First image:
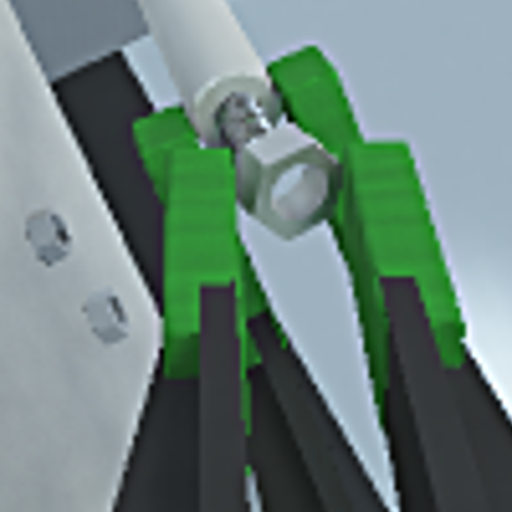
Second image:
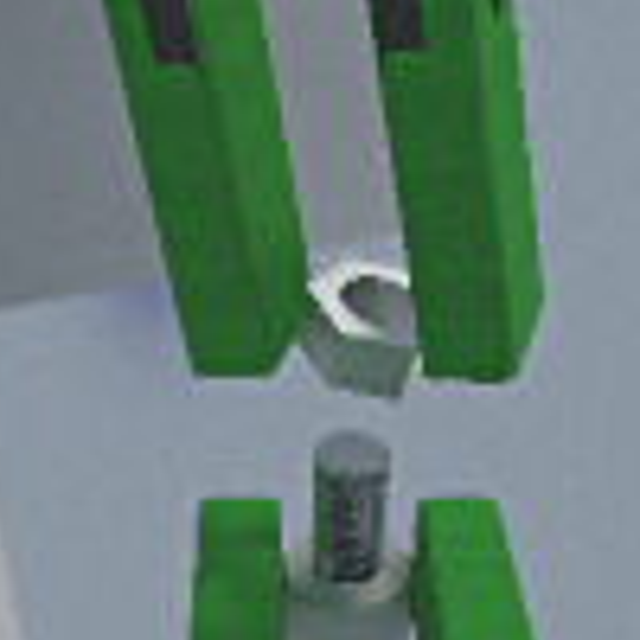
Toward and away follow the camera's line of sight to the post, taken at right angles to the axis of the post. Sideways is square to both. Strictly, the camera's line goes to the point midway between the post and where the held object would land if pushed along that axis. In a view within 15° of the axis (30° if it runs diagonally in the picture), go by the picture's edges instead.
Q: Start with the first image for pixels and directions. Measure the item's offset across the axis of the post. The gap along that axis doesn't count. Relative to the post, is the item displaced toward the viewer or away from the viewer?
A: Toward the viewer
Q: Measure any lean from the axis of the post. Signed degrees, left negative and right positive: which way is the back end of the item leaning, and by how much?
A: +12°
